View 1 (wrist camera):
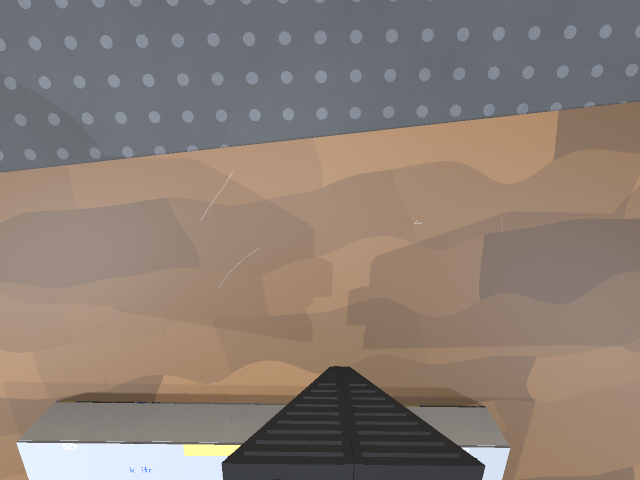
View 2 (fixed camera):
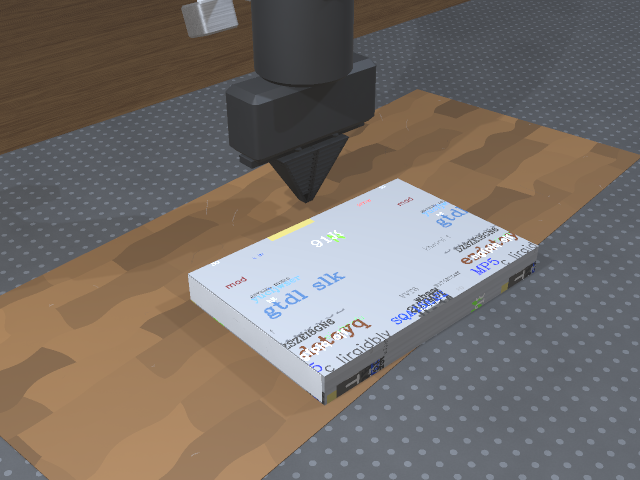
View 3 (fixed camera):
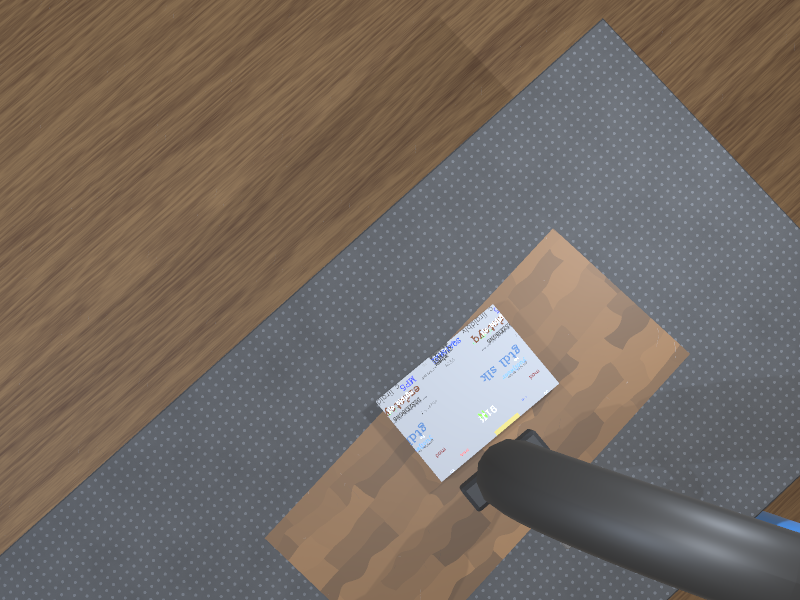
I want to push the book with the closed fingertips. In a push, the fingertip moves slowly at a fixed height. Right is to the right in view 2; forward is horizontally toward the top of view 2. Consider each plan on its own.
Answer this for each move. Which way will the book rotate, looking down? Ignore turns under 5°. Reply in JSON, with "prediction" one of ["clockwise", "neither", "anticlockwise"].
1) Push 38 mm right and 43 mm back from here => {"prediction": "clockwise"}
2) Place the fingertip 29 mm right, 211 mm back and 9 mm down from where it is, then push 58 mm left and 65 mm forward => {"prediction": "clockwise"}
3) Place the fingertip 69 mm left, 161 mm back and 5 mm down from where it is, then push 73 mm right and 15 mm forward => {"prediction": "anticlockwise"}
